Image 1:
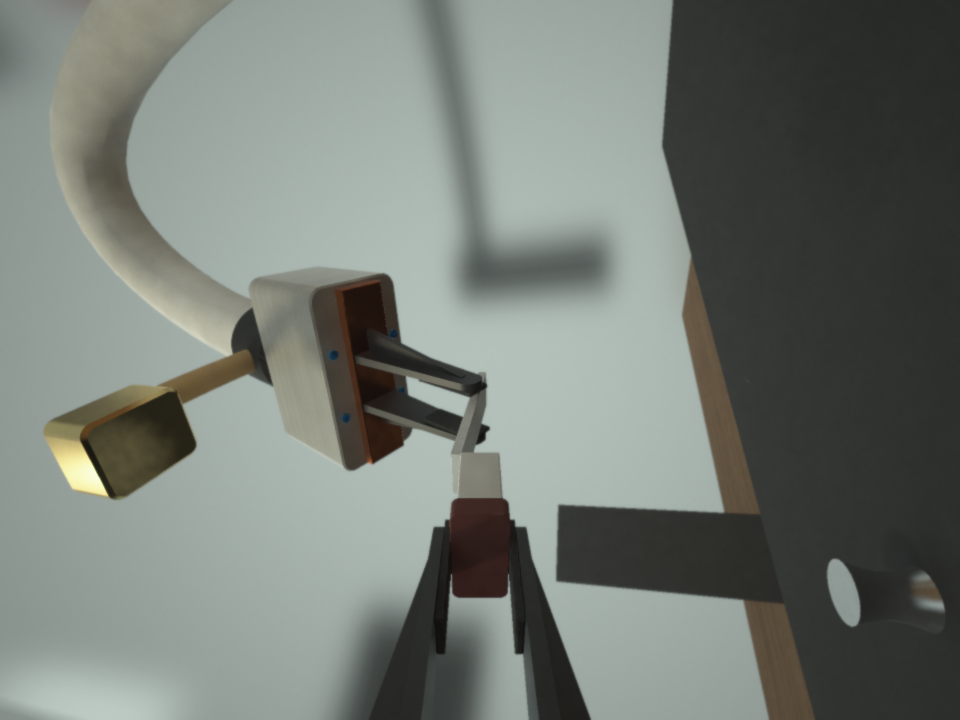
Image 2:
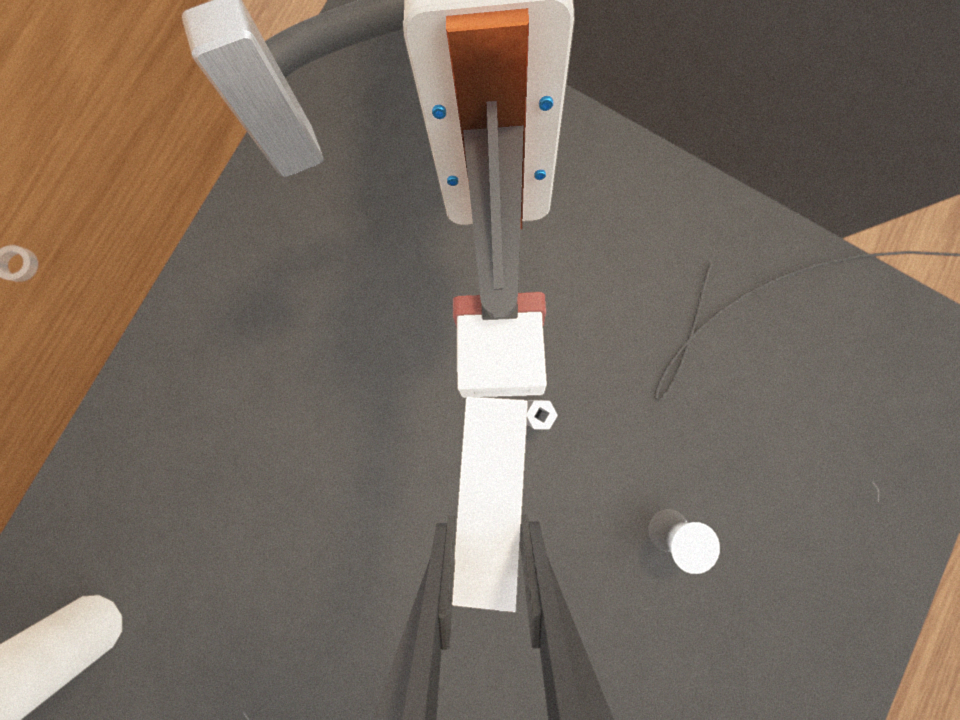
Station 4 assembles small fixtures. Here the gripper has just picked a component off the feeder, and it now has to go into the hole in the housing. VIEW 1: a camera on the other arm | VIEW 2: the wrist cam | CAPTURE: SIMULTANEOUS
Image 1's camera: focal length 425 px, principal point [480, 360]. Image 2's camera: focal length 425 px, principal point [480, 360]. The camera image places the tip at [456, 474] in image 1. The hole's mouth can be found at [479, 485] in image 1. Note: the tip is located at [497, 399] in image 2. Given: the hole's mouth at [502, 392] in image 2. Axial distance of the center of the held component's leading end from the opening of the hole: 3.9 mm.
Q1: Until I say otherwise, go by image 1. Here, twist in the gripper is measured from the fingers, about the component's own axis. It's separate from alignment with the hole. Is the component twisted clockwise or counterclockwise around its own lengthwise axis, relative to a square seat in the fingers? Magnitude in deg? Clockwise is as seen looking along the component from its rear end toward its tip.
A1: 4° counterclockwise
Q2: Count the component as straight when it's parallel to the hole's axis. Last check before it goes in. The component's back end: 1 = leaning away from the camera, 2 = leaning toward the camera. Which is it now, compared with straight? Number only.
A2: 2
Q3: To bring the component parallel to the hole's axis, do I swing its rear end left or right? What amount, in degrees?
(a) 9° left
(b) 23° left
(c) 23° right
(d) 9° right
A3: a
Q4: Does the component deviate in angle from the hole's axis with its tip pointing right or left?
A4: left
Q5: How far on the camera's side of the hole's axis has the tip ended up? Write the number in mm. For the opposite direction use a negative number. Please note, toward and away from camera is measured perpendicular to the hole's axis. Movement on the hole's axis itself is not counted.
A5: 1
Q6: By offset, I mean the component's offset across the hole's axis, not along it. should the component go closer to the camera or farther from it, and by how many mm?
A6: farther from the camera, 1 mm
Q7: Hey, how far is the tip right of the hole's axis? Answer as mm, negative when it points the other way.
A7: -8
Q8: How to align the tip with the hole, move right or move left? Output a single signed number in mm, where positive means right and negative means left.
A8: 8
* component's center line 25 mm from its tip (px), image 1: [469, 430]
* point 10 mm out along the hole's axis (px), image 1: [479, 467]
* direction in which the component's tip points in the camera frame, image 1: [-0.16, 0.46, -0.88]
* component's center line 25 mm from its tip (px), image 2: [491, 486]
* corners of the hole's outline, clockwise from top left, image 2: [473, 391], [530, 389], [530, 392], [474, 394]
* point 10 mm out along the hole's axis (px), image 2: [503, 423]
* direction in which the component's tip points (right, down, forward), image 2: [0.07, -0.99, 0.13]
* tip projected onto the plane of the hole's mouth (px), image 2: [496, 386]
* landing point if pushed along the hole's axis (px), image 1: [455, 482]
